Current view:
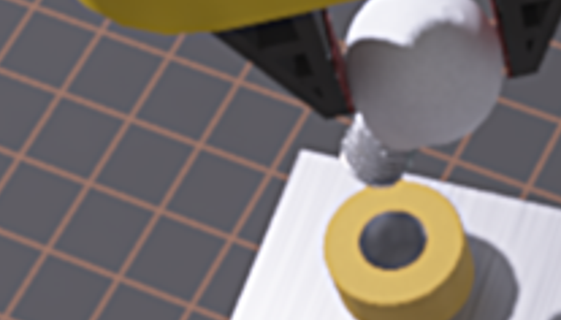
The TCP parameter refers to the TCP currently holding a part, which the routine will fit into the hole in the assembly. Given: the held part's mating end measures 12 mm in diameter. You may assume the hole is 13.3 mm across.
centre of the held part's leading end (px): (372, 162)
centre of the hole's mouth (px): (392, 240)
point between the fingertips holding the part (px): (426, 70)
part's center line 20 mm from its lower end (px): (410, 91)
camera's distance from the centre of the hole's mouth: 33.6 cm
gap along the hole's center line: 27.1 mm
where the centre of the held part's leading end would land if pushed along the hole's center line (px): (400, 243)
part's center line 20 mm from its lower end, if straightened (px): (348, 92)
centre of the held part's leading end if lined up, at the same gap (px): (364, 158)

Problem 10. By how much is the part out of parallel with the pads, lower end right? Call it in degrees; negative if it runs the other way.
-29

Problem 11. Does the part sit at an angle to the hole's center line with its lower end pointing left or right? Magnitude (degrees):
29 degrees left

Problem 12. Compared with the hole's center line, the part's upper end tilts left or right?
right

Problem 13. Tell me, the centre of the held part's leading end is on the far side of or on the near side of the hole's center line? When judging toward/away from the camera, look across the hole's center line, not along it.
near side

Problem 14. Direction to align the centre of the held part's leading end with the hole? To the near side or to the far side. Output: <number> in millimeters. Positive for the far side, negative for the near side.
1.2
